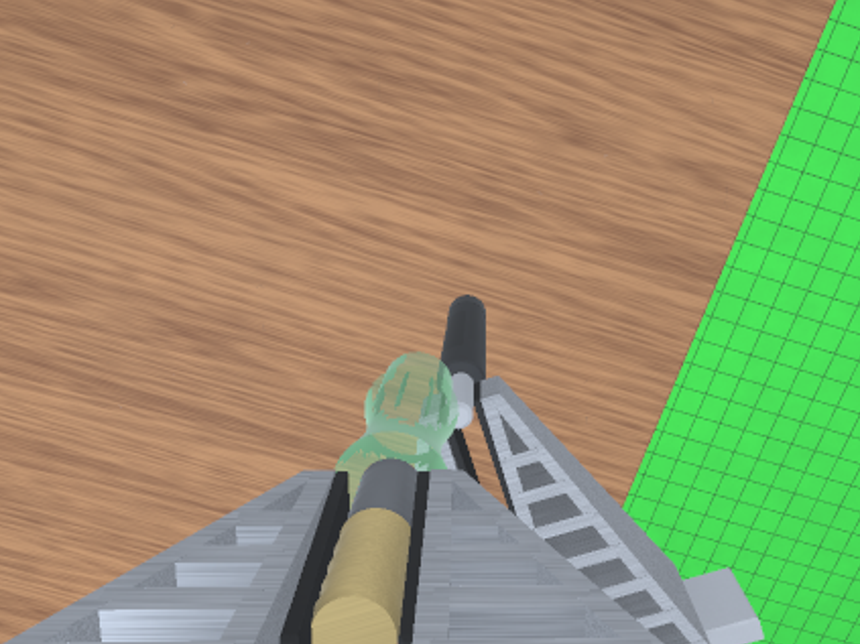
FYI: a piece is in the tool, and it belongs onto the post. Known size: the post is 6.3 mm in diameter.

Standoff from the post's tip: 3.8 mm
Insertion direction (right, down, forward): [0.01, -0.15, 0.99]

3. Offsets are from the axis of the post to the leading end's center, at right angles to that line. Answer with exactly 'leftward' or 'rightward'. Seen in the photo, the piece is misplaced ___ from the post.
leftward
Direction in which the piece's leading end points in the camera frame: [0.01, -0.15, 0.99]
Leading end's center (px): (418, 384)

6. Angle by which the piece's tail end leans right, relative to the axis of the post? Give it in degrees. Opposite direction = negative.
0
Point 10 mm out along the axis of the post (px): (456, 436)
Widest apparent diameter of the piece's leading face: 69 px
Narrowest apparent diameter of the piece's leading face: 65 px

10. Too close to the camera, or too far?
Too close.

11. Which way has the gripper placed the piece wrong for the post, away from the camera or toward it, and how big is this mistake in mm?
Toward the camera, 7.3 mm.
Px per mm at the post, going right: 4.6
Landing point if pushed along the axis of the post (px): (419, 378)
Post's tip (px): (458, 417)
